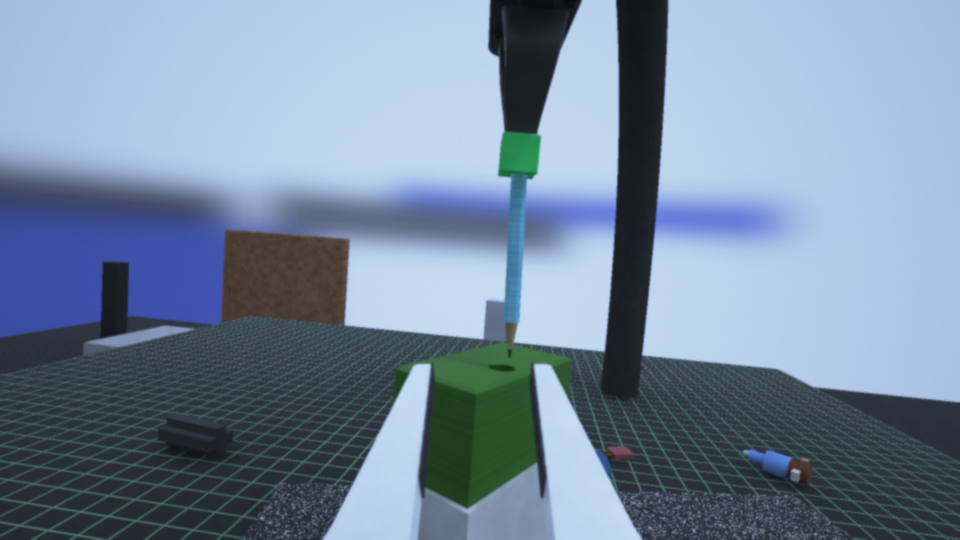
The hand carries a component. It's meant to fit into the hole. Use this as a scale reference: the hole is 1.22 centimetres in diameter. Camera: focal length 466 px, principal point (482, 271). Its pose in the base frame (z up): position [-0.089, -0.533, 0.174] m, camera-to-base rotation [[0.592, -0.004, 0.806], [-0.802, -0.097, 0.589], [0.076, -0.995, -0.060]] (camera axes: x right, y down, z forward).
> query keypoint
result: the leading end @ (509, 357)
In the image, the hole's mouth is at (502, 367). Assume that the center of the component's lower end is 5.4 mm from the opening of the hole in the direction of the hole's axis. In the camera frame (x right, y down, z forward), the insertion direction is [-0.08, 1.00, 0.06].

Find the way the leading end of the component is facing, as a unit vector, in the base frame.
[-0.02, -0.05, -1.00]
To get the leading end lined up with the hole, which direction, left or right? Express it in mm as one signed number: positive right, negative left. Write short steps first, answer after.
Leading end at (509, 357), hole at (502, 367)
Gap along the axis ≈ 5.4 mm
Pushed straight in, it lands at (508, 369)
Its miss has a component of 6.7 px right
Scale that way ≈ 2.25 px/mm
Offset = 6.7 / 2.25 = 3.0 mm
Final answer: -3.0
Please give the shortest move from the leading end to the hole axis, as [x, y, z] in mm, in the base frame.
[1.2, 4.3, 0.0]
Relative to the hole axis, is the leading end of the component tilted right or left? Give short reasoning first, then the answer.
Leading end at (509, 357)
50 mm back along its center line: (515, 244)
If it were straight, that would be at (518, 244)
The difference has a component of 3.2 px left
At about 2.3 px/mm, that's 3.2 / 2.3 = 1.4 mm
Its tail end leans asin(1.4 / 50) = 2° that way, so its leading end points right
Final answer: Right
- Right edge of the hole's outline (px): (515, 368)
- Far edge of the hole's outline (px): (502, 363)
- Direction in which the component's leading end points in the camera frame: [-0.05, 1.00, 0.02]
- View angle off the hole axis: 75°
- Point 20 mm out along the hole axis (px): (505, 323)
